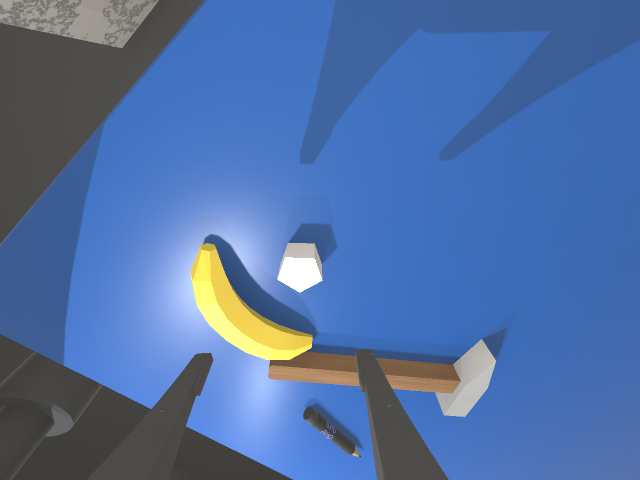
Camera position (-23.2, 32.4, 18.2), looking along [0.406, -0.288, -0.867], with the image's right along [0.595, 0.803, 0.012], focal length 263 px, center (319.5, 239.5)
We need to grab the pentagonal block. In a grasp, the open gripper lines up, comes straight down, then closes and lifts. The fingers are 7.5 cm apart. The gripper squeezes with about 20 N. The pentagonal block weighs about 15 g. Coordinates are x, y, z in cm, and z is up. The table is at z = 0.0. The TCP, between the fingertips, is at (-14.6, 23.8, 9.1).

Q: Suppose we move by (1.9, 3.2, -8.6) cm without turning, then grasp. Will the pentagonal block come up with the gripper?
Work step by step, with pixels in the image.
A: Open fingertips: (294, 257) and (387, 255)
Their height above the table: 0.5 cm
Way in: a finger hits the pentagonal block at (292, 272).
Answer: No

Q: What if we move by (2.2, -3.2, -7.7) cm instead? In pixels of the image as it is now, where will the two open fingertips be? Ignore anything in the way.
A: (237, 304) and (325, 302)

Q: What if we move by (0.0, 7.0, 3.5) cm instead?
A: (320, 364) and (543, 359)

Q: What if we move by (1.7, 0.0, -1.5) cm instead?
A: (243, 348) and (367, 345)

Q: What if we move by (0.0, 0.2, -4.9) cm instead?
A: (238, 292) and (348, 289)
